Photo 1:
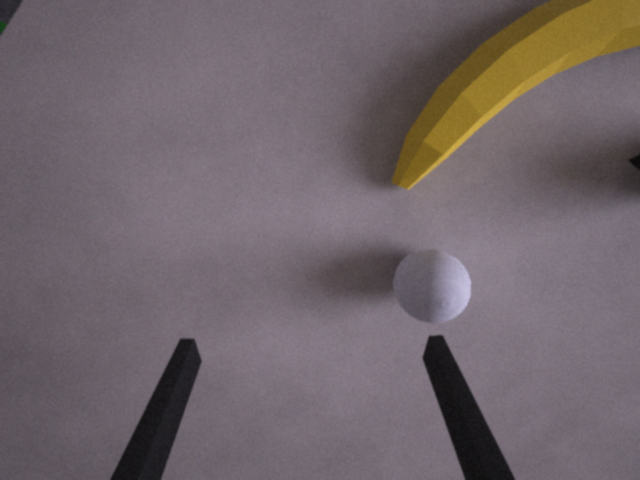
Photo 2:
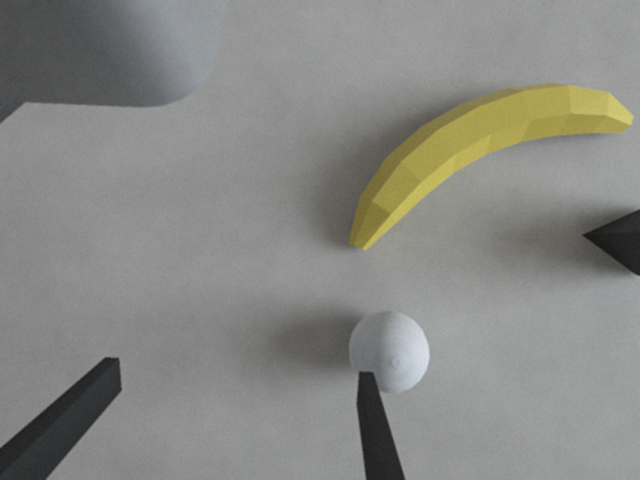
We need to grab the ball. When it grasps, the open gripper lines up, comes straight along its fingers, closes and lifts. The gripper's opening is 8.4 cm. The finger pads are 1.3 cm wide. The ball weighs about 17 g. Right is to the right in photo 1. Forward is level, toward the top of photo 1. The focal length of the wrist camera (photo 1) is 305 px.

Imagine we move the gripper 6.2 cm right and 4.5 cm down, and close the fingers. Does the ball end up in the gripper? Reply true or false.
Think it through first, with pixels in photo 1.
Open fingertips: (352, 291) and (514, 290)
Their height above the table: 2.2 cm
Way in: clear.
The fingers overlap it by 1.5 cm from their tips.
Width at the pads: 3.6 cm
Once gripped, the pads press on it about 10° from head-on.
Weight: about 17 g
Center of mass: (430, 285)
The pads can hold that.
Answer: true

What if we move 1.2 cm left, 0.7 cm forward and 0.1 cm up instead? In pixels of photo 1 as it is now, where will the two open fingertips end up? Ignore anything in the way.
(160, 336) and (394, 333)

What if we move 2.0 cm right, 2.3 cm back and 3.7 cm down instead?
(268, 340) and (433, 338)

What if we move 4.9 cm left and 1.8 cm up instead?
(16, 391) and (290, 386)
